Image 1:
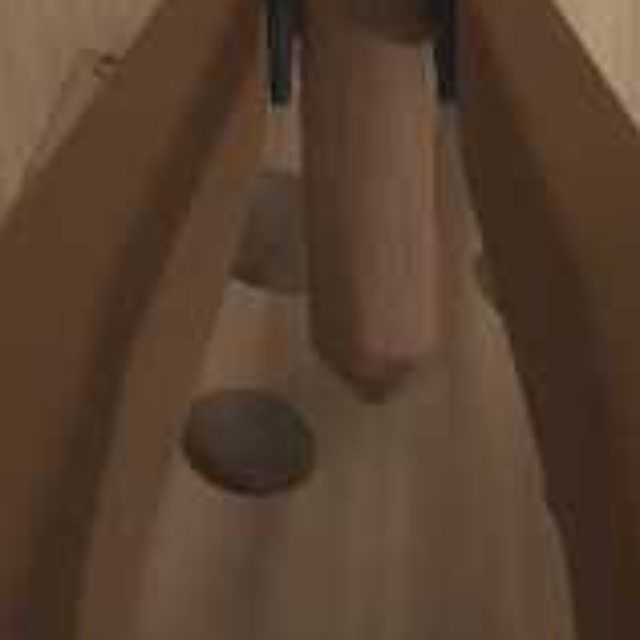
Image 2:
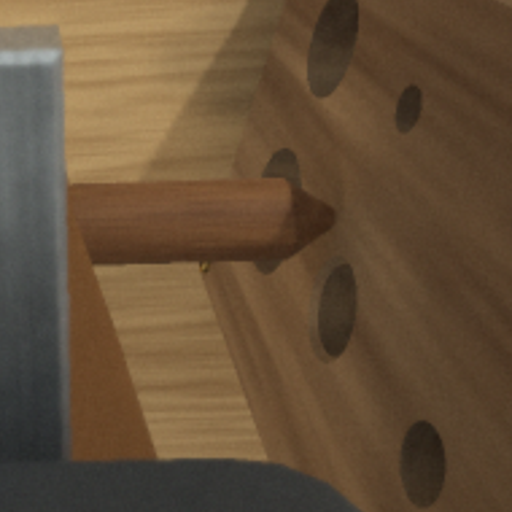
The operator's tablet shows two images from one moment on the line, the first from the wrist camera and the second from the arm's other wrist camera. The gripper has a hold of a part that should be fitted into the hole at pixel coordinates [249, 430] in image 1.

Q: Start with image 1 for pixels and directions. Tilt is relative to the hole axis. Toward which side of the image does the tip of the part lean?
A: Right
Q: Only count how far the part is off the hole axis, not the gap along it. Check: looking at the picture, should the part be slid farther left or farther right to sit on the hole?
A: Farther left
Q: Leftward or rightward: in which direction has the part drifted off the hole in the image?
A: Rightward
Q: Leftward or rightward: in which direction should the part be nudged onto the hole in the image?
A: Leftward
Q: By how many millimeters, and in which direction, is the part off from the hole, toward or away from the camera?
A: 9.2 mm away from the camera
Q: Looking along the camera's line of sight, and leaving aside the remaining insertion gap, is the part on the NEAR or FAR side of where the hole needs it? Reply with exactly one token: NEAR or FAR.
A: FAR
